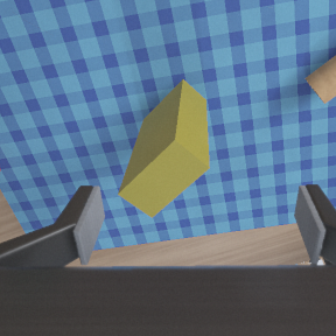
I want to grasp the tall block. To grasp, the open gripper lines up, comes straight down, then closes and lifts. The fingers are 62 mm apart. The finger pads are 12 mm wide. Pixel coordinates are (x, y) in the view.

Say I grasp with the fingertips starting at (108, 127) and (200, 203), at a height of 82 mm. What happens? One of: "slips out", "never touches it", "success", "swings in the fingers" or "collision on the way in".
success
